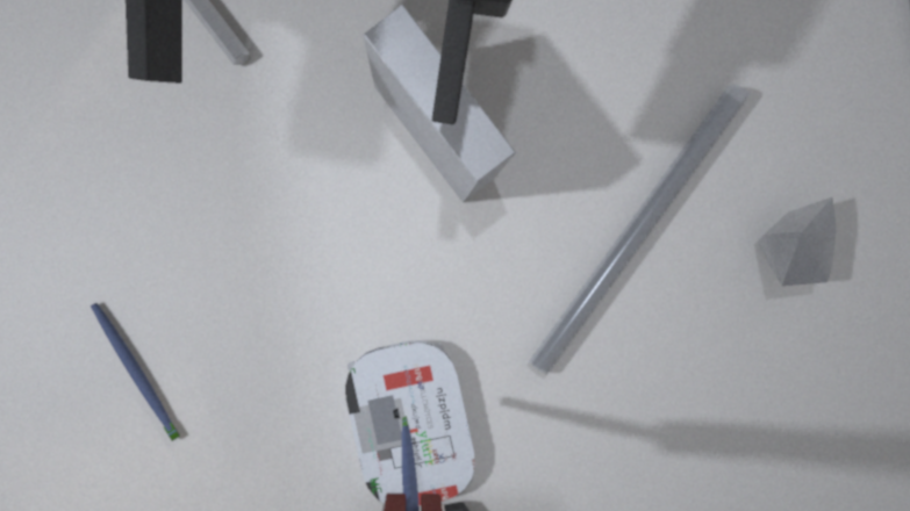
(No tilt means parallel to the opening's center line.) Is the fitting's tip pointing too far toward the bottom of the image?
No
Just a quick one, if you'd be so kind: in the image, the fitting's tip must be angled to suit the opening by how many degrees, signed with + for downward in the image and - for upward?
+11°
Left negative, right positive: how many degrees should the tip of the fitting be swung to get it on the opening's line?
3°
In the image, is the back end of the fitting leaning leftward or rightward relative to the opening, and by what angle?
Rightward, 3°
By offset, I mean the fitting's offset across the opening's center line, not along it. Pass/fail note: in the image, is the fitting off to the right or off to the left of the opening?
Off to the right
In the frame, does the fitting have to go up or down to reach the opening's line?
It has to go down in the frame.
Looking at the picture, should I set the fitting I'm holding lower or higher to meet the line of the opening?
lower
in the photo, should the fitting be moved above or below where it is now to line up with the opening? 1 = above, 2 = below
2
